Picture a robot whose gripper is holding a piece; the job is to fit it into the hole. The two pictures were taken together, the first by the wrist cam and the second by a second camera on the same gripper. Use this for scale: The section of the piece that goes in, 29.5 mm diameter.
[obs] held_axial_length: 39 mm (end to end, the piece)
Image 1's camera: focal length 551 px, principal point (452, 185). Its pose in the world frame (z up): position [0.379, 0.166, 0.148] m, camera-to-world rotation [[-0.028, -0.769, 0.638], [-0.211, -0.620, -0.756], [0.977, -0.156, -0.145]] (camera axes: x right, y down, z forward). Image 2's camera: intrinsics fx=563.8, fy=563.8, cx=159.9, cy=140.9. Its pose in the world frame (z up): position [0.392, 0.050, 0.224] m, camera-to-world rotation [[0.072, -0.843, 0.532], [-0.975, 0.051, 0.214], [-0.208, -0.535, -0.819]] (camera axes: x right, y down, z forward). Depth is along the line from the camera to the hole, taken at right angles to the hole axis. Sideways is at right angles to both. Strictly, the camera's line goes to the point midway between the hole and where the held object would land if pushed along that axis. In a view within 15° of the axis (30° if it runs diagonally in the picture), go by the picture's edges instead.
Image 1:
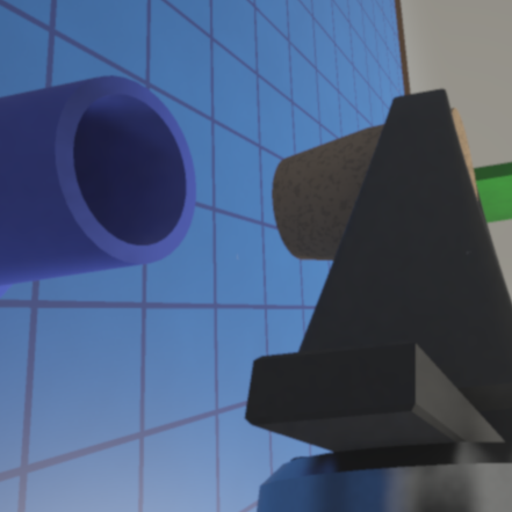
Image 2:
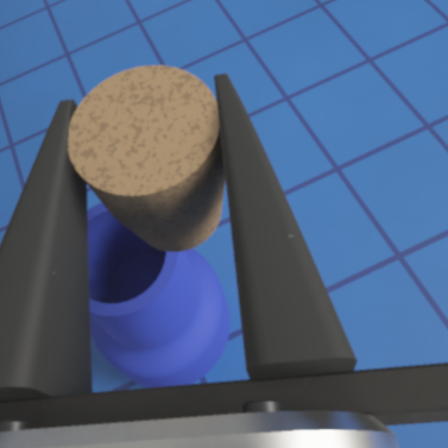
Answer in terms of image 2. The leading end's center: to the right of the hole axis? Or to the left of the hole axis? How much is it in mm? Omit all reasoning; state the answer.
20.2 mm right
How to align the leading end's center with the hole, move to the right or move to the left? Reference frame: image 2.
left
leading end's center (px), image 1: (297, 208)
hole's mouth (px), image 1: (137, 169)
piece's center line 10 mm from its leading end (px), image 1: (340, 201)
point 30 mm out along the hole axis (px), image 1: (281, 144)
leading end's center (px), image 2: (177, 209)
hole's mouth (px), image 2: (116, 253)
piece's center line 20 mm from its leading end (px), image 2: (160, 171)
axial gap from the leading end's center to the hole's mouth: 22.7 mm
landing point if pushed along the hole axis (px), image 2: (191, 243)
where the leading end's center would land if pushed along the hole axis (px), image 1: (204, 223)
